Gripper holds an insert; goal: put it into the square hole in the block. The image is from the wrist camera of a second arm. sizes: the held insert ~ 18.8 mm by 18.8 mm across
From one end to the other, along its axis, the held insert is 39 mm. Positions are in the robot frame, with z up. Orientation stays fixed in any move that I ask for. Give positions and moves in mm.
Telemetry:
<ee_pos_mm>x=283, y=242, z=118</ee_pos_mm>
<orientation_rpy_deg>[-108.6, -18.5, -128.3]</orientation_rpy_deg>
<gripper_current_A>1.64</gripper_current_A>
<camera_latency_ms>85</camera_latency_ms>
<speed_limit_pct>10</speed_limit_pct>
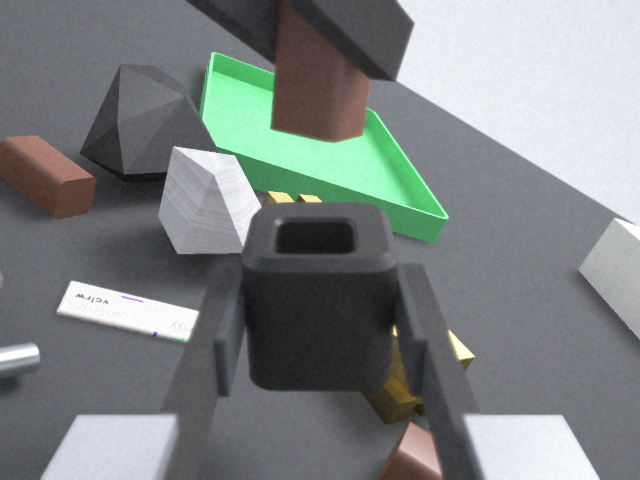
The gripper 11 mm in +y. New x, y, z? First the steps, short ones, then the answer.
Now at x=283, y=242, z=118
Move by x=0, y=11, z=0
x: 283 + 0 = 283
y: 242 + 11 = 253
z: 118 + 0 = 118
=> x=283, y=253, z=118
